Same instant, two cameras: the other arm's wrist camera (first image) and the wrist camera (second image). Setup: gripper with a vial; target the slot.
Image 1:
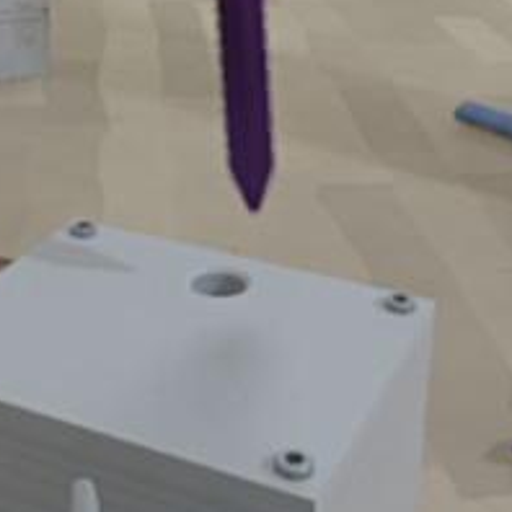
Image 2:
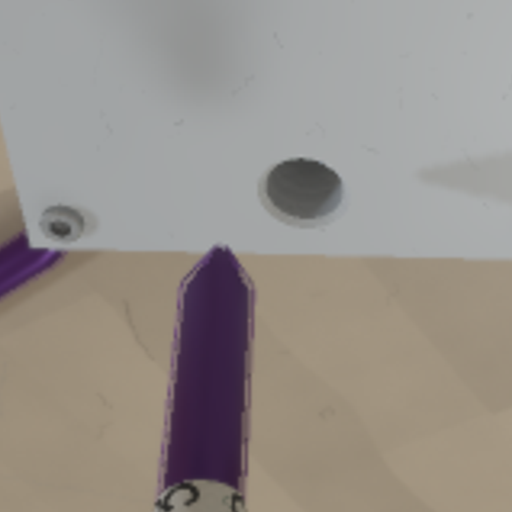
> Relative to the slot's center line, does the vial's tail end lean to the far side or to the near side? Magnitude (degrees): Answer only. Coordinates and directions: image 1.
far side, 1.4 degrees
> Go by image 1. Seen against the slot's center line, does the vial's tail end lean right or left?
left
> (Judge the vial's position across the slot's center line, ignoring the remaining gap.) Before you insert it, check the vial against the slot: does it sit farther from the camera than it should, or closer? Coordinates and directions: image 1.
Closer
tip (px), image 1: (254, 212)
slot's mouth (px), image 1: (218, 281)
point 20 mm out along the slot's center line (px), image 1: (220, 189)
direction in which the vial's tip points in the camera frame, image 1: [0.09, 0.96, 0.28]
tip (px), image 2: (220, 250)
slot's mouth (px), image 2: (304, 193)
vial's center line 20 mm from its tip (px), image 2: (212, 351)
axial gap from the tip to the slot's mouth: 0.019 m
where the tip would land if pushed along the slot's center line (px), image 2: (239, 169)
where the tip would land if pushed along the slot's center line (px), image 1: (251, 300)
